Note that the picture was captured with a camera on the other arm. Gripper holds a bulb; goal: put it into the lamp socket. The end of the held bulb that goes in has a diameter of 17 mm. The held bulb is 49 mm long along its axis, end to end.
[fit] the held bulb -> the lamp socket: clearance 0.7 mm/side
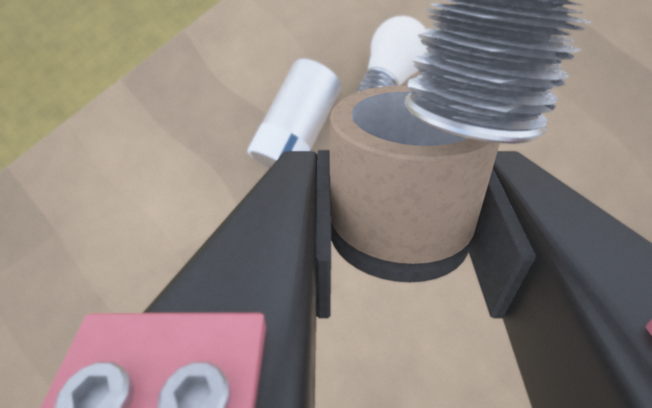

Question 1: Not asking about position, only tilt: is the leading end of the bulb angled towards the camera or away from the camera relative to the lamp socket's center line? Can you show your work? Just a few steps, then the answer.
If it were straight, the bulb would be seen about 67° from end-on
It's seen about 74° from end-on
Its rear end leans 74 - 67 = 7° away from the camera, so its leading end points towards the camera
Answer: towards
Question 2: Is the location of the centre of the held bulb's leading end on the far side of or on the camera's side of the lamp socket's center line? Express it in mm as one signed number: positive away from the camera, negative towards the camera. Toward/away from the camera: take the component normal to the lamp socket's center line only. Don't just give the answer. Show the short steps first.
Leading end at (470, 117), lamp socket at (414, 115)
Gap along the axis ≈ 4.1 mm
Pushed straight in, it lands at (463, 148)
Its miss has a component of 26.0 px towards the camera
Scale that way ≈ 3.23 px/mm
Offset = 26.0 / 3.23 = 8.0 mm
Answer: -8.0
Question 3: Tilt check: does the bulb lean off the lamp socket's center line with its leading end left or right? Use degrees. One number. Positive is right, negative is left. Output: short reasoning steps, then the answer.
Leading end at (470, 117)
10 mm back along its center line: (498, 29)
If it were straight, that would be at (490, 30)
The difference has a component of 8.7 px right
At about 9.82 px/mm, that's 8.7 / 9.82 = 0.9 mm
Its rear end leans asin(0.9 / 10) = 5° that way, so its leading end points left
Answer: -5
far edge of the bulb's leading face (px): (469, 101)
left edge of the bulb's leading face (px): (407, 105)
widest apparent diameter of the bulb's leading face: 133 px
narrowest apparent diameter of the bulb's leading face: 36 px
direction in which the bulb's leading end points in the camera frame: [-0.12, 0.85, 0.51]
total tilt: 9°
